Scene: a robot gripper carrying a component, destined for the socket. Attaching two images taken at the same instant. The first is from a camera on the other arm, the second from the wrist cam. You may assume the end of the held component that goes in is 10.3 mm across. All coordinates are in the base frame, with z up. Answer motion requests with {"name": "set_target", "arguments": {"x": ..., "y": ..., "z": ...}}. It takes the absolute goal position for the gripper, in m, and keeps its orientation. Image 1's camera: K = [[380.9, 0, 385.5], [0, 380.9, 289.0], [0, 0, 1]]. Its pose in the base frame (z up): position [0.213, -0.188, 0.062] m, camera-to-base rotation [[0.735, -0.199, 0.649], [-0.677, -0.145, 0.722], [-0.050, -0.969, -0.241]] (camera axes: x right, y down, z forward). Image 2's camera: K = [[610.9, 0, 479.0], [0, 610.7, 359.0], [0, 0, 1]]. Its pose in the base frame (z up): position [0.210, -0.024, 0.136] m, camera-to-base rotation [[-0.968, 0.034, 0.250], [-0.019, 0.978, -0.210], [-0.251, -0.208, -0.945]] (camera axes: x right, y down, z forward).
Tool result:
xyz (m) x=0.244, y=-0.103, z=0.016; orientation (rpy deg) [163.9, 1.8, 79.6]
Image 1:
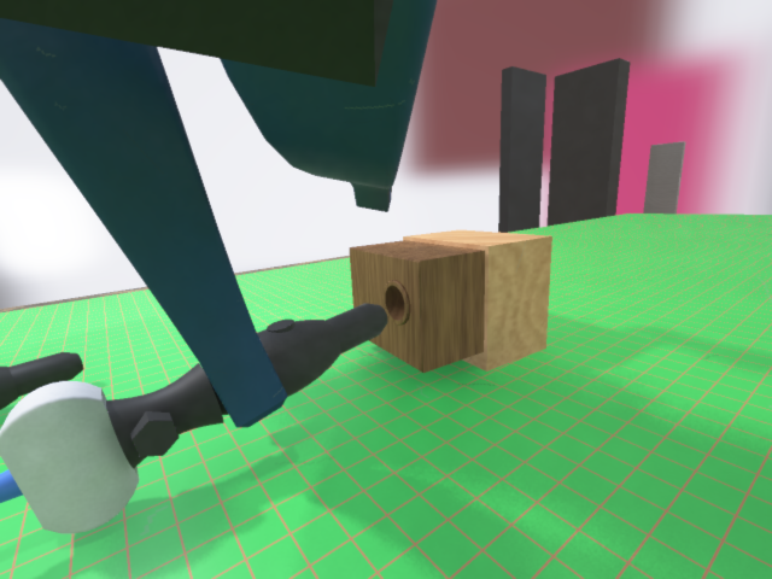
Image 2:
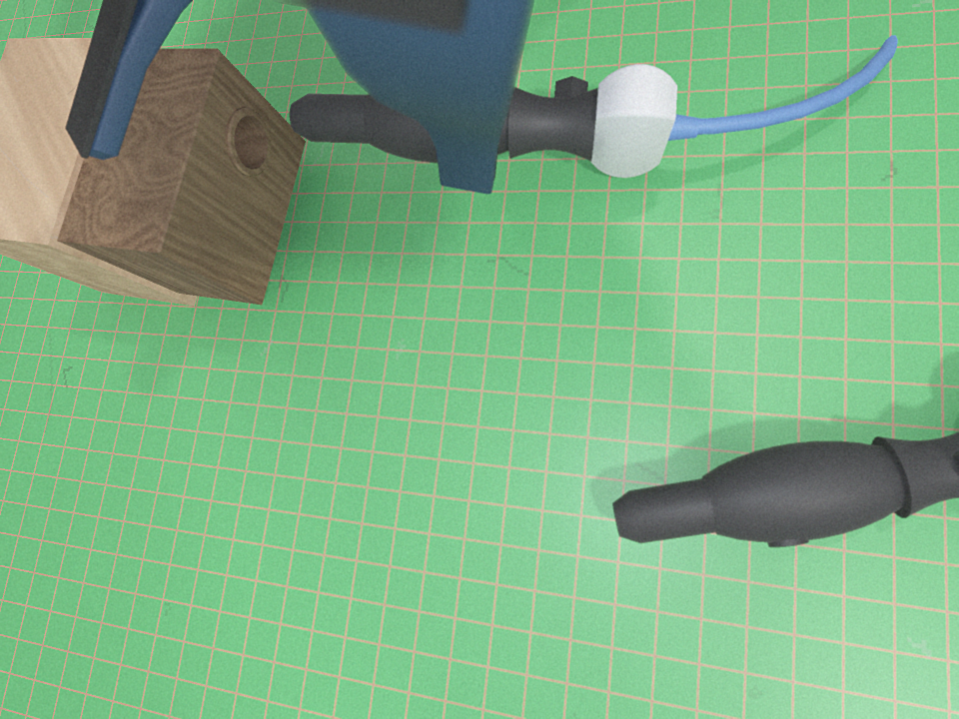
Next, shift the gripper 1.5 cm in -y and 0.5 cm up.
{"name": "set_target", "arguments": {"x": 0.244, "y": -0.118, "z": 0.021}}
